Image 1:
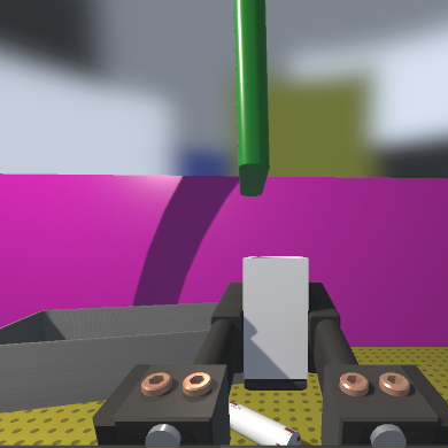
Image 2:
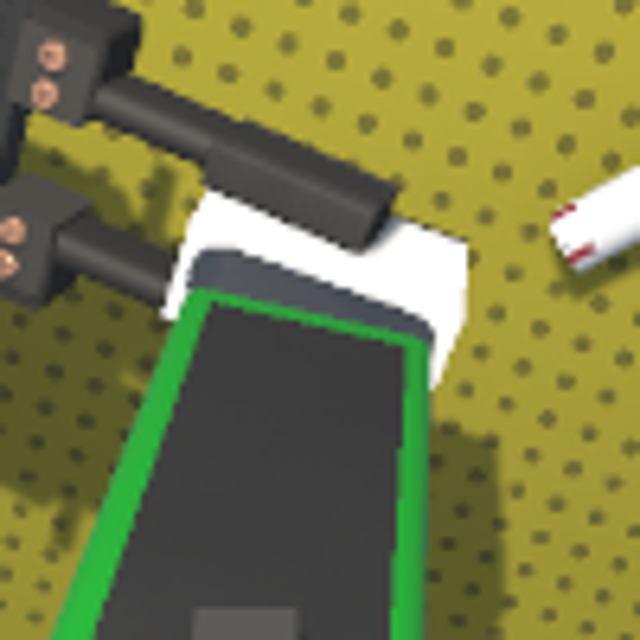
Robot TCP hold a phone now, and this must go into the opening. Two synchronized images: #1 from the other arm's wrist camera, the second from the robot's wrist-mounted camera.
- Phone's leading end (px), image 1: (252, 183)
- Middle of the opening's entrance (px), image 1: (275, 256)
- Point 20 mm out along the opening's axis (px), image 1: (275, 208)
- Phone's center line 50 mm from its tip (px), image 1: (249, 56)
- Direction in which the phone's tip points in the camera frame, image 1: [0.02, 1.00, 0.05]
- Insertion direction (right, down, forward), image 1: [0.00, 1.00, 0.08]
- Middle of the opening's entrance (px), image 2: (311, 318)
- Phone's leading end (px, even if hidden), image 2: (305, 339)
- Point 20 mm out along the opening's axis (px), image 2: (298, 361)
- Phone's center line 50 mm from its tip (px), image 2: (278, 475)
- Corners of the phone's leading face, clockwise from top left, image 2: (186, 286), (434, 342), (421, 390), (177, 335)
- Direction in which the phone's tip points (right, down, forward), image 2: [0.04, -0.50, 0.86]
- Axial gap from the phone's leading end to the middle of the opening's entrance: 29.6 mm
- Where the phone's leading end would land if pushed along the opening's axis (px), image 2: (323, 275)
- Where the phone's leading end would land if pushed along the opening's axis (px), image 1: (253, 256)

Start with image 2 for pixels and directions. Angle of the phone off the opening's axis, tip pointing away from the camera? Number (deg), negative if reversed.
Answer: +1

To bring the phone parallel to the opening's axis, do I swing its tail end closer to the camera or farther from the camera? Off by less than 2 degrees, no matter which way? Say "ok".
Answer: ok

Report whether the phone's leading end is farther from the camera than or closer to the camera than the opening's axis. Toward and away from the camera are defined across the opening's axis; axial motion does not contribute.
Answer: Closer

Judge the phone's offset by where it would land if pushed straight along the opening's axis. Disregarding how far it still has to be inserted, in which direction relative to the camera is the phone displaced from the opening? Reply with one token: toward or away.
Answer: toward

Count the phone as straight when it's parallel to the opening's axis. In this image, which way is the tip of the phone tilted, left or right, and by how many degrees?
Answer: Left, 2 degrees

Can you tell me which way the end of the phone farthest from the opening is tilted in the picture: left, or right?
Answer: Right

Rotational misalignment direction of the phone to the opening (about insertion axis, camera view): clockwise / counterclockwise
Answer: counterclockwise

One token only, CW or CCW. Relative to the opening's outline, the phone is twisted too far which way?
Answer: CCW
